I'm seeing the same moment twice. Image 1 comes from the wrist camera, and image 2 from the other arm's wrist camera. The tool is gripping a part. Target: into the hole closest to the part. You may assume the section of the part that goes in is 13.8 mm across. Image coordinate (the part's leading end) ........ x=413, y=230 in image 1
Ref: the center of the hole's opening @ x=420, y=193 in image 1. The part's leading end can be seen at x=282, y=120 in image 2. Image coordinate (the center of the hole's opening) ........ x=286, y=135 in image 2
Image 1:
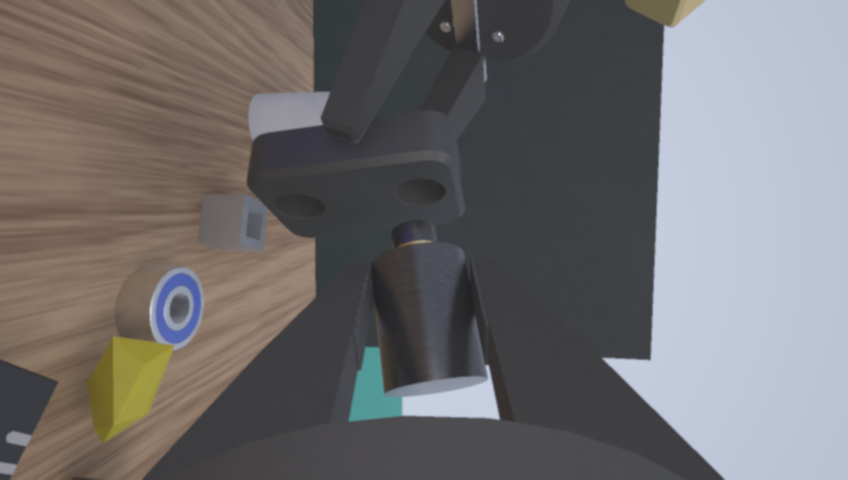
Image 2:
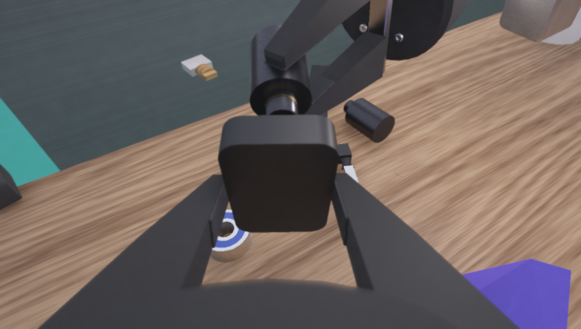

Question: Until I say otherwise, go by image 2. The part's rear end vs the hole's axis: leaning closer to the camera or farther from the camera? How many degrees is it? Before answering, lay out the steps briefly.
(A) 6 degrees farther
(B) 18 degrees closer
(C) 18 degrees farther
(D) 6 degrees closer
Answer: Leading end at x=282, y=120
30 mm back along its center line: x=279, y=71
If it were straight, that would be at x=281, y=77
The difference has a component of 5.4 px closer to the camera
At about 1.76 px/mm, that's 5.4 / 1.76 = 3.1 mm
Its rear end leans asin(3.1 / 30) = 6° that way, so its leading end points farther from the camera
=> D

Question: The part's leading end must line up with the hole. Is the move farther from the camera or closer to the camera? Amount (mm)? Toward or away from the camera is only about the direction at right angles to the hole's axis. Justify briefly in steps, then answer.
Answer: Image 2: leading end at x=282, y=120, hole at x=286, y=135
Image 1: leading end at x=413, y=230, hole at x=420, y=193
Let g be the gap along the axis, d the offset away from image 2's camera, and s the offset to the right in image 2
s ≈ -1.5 mm
In image 2 it looks 6.6 mm out along the axis: 0.72 g - 0.69 d - 0.01 s = 6.6
In image 1 it looks -2.6 mm across the axis (right is positive): -0.99 d - 0.16 s = -2.6
Solving: g = 11.9 mm, d = 2.9 mm
=> Closer, 2.9 mm
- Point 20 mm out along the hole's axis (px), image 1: x=422, y=251
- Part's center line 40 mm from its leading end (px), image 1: x=432, y=362
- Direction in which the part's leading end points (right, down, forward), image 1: [-0.14, -0.90, 0.41]
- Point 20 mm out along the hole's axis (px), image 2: x=285, y=102
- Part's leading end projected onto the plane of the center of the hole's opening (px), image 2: x=282, y=140
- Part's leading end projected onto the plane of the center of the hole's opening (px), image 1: x=412, y=196

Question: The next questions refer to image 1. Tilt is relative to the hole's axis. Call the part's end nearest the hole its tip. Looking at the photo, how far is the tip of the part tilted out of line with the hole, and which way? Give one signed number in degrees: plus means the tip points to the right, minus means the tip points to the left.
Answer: -6°

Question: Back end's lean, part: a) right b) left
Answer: a
